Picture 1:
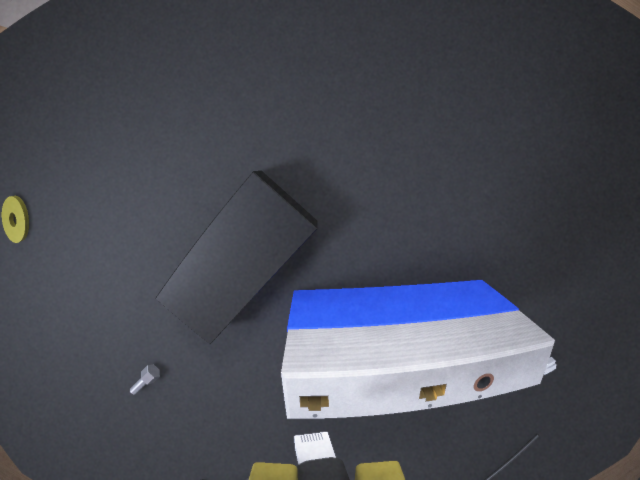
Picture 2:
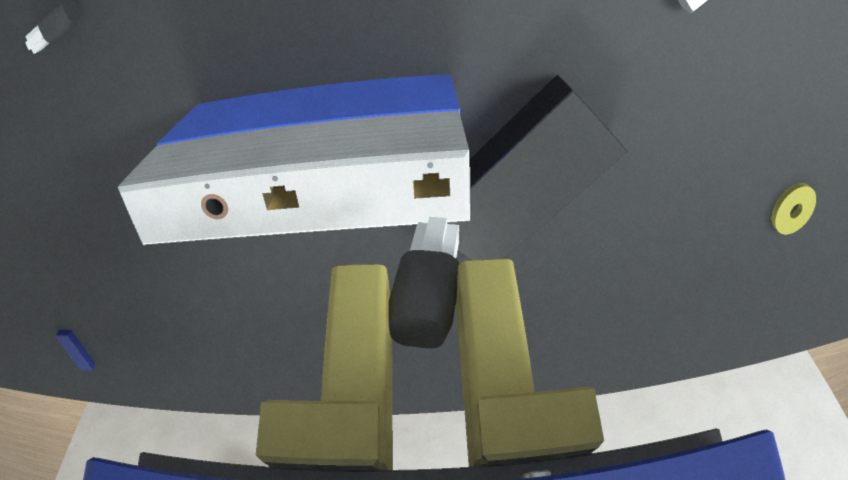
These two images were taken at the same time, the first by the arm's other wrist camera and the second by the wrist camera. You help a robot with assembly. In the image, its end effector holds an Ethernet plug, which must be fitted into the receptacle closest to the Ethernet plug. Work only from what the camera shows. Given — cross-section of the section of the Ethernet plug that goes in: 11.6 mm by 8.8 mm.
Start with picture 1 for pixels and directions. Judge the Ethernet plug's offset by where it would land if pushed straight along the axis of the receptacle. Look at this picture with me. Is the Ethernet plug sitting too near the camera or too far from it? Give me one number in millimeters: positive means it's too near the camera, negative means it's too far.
+1 mm

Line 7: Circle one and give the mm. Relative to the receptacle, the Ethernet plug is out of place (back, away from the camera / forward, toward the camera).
Forward, toward the camera, 1 mm

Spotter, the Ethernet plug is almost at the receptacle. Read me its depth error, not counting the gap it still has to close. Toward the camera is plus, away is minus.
+1 mm

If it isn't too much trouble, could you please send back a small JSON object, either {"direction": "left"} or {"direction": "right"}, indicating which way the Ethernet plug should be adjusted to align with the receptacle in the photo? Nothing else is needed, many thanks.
{"direction": "right"}

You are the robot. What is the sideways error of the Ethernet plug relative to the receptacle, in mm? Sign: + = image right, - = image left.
-1 mm

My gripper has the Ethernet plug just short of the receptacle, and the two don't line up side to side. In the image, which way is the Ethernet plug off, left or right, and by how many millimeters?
Left, 1 mm

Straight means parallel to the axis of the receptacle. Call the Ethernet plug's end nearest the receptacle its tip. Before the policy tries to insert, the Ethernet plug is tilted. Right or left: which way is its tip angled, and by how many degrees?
Left, 11 degrees

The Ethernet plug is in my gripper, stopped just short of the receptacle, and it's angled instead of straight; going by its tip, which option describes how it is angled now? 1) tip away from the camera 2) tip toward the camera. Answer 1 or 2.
1
